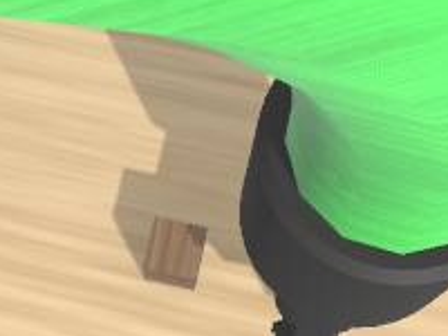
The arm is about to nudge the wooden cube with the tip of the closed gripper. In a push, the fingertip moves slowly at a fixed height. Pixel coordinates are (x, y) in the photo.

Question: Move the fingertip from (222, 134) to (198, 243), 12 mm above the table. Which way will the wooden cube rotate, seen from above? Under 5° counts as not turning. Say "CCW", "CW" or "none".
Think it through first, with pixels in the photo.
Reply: In the photo, it goes mostly down.
The center of mass is at (175, 254).
The push's line passes right of the center of mass.
Pushing down, right of the center of mass, turns it clockwise.
Answer: CW
